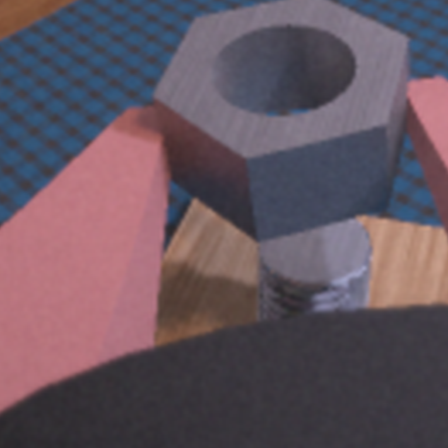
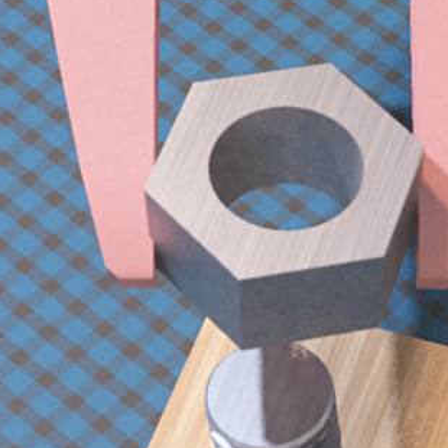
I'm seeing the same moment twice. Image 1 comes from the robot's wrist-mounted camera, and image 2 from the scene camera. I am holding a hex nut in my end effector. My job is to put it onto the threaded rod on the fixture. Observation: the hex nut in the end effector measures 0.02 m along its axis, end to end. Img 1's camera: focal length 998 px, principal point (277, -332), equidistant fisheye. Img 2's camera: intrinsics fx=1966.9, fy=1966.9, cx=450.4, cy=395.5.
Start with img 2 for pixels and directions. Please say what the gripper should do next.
Swing the hex nut's top 4° to the left, pivoting on its bottom. Shift the hex nut 6.7 mm to the left and 6.7 mm nearer to the camera. Then push it straight on.
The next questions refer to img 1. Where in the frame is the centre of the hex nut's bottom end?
(291, 153)
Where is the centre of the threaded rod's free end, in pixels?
(315, 243)
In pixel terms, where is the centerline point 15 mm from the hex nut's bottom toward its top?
(285, 91)
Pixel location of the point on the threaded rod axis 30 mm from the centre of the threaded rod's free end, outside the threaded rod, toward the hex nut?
(319, 141)
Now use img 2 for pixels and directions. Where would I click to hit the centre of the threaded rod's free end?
(268, 392)
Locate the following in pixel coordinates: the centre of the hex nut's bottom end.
(286, 243)
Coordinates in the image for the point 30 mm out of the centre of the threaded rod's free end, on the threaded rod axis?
(253, 298)
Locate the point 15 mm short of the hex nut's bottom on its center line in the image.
(286, 188)
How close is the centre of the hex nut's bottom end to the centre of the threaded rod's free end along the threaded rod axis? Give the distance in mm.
34.7 mm
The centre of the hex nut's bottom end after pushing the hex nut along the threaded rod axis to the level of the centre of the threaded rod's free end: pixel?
(301, 355)
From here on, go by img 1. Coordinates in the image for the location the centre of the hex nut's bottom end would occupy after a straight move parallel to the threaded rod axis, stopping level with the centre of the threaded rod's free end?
(289, 271)
